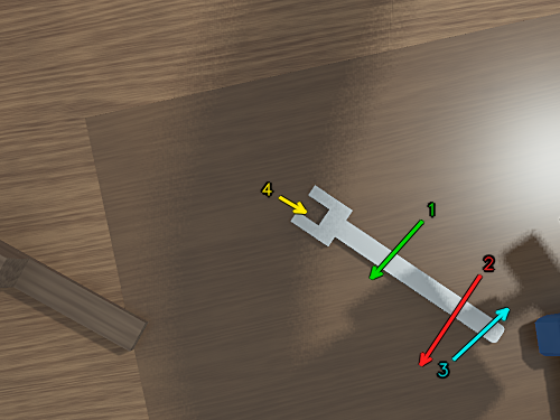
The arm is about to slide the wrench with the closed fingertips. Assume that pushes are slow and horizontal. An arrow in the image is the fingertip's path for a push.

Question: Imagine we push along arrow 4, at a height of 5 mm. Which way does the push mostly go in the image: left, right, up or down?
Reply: right

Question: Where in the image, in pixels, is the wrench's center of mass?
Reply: [391, 263]

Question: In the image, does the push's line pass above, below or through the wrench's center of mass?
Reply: Through it

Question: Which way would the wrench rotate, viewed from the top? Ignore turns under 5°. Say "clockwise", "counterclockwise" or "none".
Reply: none
